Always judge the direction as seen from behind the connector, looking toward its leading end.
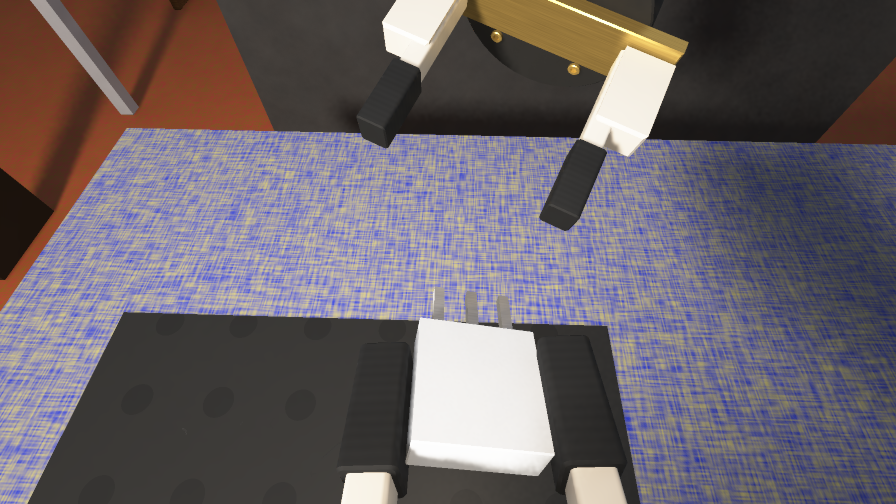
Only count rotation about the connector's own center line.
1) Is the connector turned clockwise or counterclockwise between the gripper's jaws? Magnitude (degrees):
Clockwise, 15°
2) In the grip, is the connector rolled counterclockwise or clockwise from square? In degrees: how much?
Clockwise, 15°
